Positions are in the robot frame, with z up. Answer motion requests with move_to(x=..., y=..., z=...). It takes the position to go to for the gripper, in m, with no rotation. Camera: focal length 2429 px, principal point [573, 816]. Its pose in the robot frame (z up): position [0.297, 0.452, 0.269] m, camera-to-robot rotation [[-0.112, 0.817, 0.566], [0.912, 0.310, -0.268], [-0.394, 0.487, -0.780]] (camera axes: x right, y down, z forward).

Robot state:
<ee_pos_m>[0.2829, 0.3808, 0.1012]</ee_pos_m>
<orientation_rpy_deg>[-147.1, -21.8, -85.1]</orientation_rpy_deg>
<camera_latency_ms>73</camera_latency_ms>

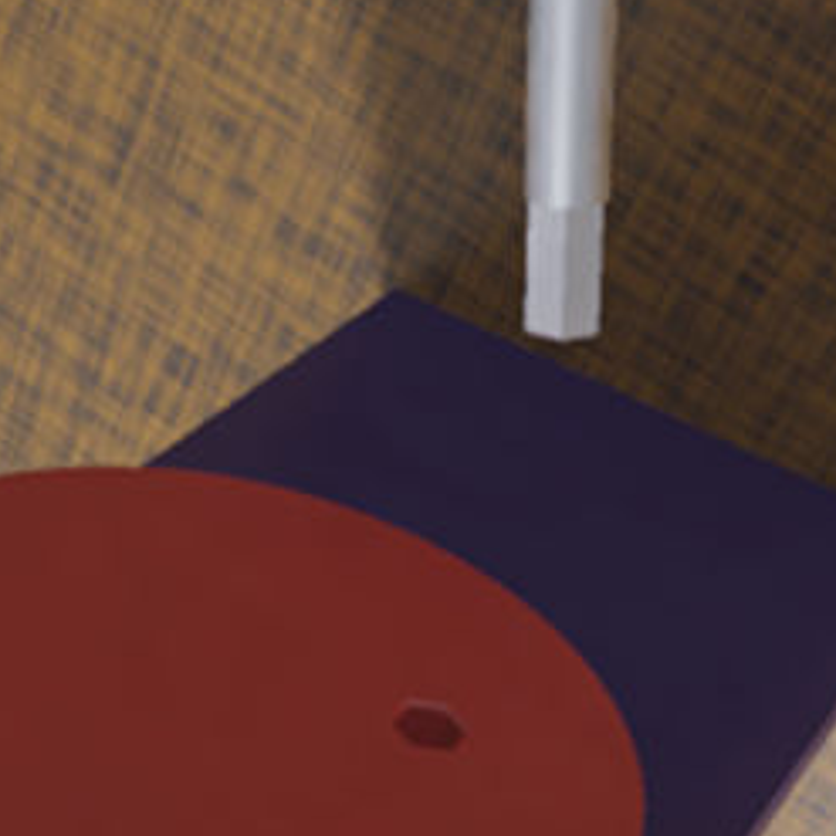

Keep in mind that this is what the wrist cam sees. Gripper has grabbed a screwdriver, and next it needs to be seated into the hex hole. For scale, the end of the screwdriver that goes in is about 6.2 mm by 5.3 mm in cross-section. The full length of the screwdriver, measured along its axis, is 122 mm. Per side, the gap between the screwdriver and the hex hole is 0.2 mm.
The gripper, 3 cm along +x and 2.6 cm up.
move_to(x=0.3129, y=0.3808, z=0.1272)
